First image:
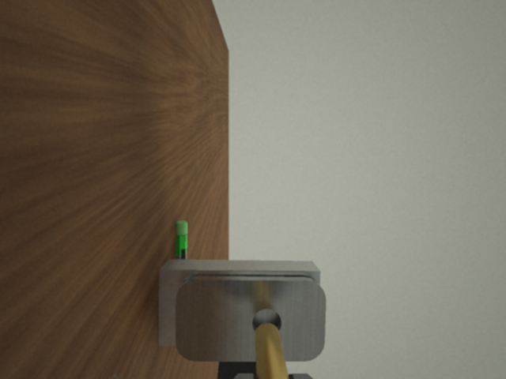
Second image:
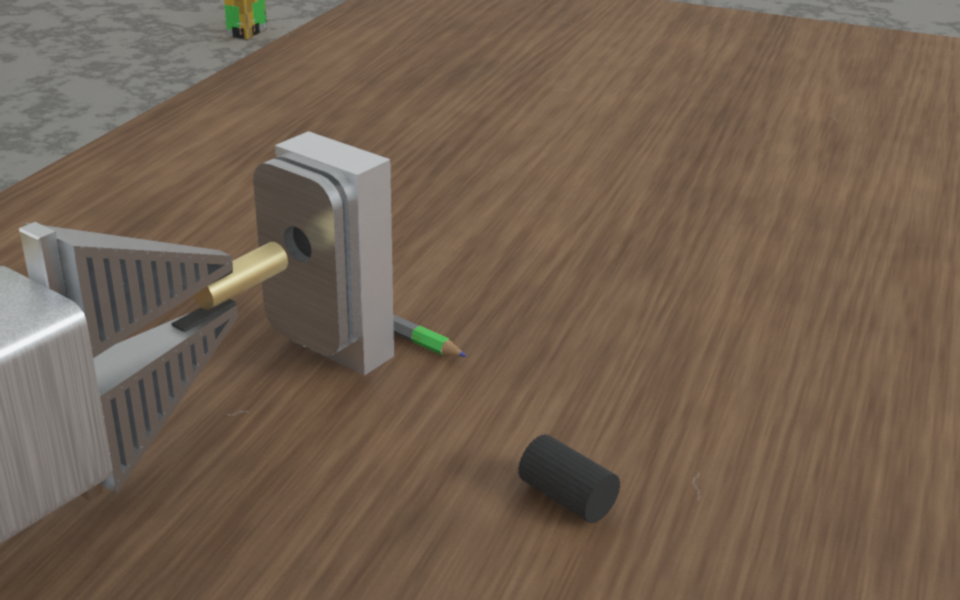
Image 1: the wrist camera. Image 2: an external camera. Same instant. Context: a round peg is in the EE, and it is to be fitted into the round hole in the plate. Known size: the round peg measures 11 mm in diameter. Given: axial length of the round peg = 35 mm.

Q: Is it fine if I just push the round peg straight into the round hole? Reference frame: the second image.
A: Yes. It's lined up and straight, so slide it straight in.
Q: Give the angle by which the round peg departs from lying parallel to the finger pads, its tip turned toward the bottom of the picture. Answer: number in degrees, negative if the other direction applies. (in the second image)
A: 0
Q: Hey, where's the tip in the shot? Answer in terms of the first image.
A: [267, 335]
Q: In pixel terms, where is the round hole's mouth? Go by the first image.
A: [266, 323]
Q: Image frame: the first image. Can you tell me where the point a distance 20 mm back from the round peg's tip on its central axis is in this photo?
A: [271, 368]
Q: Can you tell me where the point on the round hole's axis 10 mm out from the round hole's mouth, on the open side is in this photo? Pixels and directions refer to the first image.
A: [268, 335]
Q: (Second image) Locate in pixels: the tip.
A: [276, 256]
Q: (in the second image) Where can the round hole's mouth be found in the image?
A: [297, 244]
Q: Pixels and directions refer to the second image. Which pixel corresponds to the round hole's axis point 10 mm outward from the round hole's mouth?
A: [277, 254]
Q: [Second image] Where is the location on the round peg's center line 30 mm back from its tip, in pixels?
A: [212, 289]
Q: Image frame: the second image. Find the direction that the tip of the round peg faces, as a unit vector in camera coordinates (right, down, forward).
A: [0.60, -0.39, 0.70]
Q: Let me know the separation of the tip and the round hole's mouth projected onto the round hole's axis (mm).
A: 10.1 mm
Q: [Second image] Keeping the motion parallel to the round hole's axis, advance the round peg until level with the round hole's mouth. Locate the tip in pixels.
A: [297, 246]
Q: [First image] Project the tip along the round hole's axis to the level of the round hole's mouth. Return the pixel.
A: [265, 322]
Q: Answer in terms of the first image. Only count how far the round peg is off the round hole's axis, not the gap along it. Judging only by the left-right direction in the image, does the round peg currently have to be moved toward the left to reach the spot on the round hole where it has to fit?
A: No
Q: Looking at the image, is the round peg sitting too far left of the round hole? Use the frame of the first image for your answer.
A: Yes
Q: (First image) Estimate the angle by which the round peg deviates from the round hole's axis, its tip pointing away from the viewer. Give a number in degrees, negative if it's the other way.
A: -1
